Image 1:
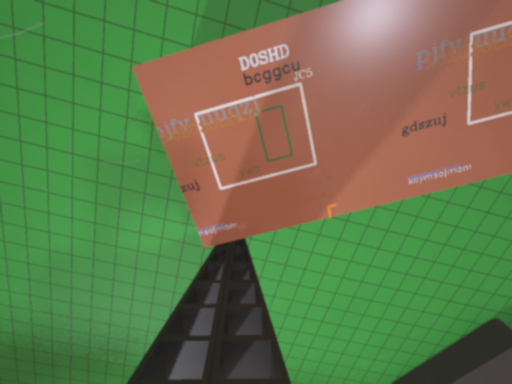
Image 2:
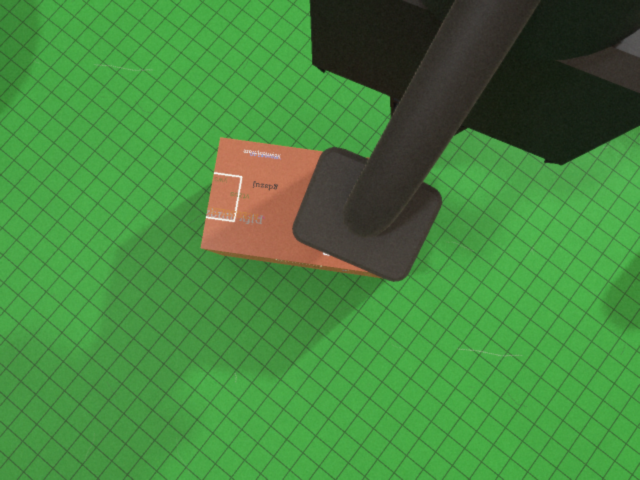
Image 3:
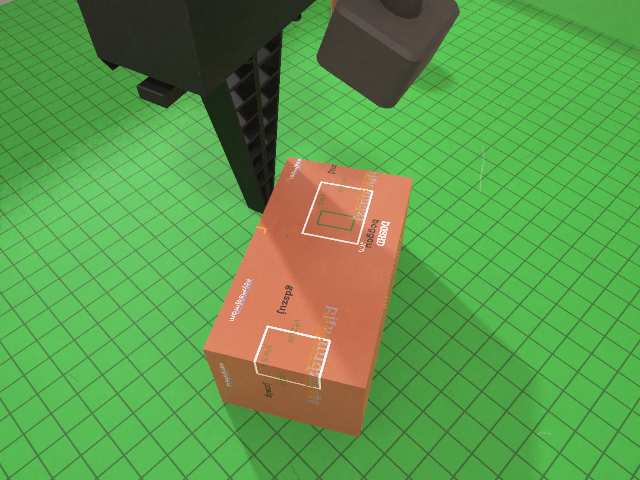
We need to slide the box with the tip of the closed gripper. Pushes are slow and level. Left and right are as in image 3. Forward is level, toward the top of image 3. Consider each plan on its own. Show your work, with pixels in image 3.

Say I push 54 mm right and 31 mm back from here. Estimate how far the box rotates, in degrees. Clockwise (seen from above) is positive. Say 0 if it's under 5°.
Center of mass: (321, 286)
Path: (260, 208) to (360, 252)
Looking along the push, its line passes 36 mm left of the center of mass.
Pushing on the left turns it clockwise.
Answer: 36

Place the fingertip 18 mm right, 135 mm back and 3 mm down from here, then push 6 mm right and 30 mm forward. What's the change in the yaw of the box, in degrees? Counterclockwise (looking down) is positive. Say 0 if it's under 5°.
Center of mass: (321, 286)
Path: (283, 462) to (300, 390)
The line of the push goes through the center of mass.
That leaves almost no lever to turn it.
Answer: 0

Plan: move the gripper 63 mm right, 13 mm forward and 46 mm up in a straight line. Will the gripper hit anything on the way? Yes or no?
Path of the gripper's tip: (260, 208) to (378, 125)
Height above the table: 11 mm to 57 mm
After 15 mm, a finger hits the box at (288, 157).
Answer: Yes

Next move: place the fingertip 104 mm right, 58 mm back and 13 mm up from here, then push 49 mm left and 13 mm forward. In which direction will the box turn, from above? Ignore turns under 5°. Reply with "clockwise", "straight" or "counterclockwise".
Center of mass: (321, 286)
Path: (472, 280) to (366, 258)
Looking along the push, its line passes 21 mm right of the center of mass.
Pushing on the right turns it counterclockwise.
Answer: counterclockwise

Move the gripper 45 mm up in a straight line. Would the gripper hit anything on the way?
Path of the gripper's tip: (260, 208) to (251, 146)
Height above the table: 11 mm to 56 mm
Nothing is in the way.
Answer: No.

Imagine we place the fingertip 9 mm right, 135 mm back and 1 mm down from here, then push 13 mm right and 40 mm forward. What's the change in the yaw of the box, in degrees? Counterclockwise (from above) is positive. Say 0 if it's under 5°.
Center of mass: (321, 286)
Path: (259, 461) to (296, 367)
The line of the push goes through the center of mass.
That leaves almost no lever to turn it.
Answer: 0
